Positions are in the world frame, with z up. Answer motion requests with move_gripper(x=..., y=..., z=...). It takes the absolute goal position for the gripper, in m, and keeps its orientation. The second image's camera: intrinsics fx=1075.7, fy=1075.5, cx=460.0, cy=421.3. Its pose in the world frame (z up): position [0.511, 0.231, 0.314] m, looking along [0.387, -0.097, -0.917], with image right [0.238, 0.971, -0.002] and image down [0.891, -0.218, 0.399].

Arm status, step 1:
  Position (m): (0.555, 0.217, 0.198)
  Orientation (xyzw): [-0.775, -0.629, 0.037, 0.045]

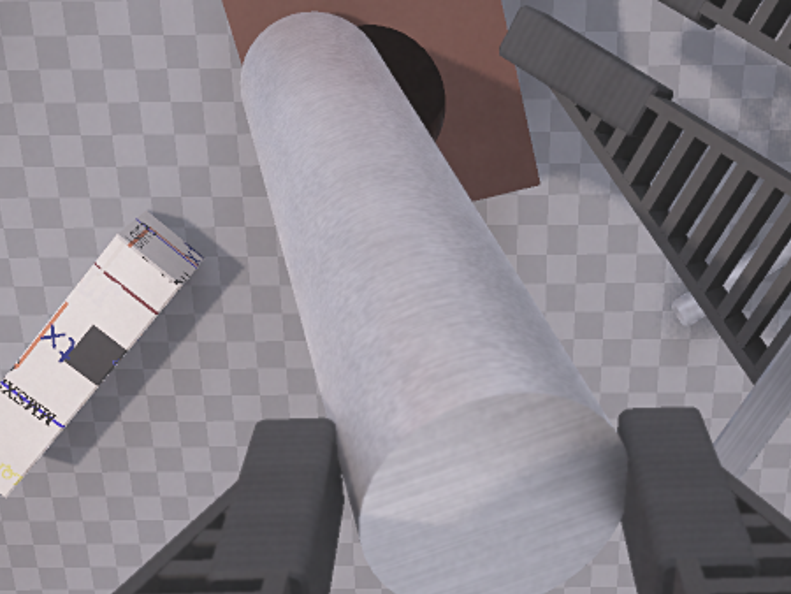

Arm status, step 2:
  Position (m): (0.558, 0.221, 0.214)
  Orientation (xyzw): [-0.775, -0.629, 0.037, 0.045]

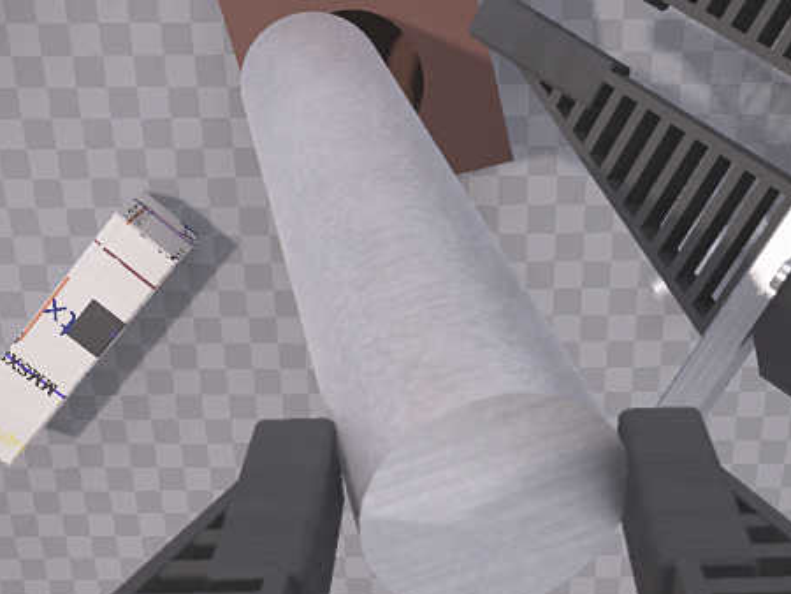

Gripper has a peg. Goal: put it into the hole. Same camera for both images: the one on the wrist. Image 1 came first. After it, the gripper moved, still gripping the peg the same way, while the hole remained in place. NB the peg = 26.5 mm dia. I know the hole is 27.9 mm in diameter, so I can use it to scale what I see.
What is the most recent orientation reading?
[-0.775, -0.629, 0.037, 0.045]
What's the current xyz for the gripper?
(0.558, 0.221, 0.214)
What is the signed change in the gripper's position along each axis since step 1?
(0.003, 0.004, 0.016)
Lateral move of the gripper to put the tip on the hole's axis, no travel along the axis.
move_gripper(x=0.561, y=0.226, z=0.214)
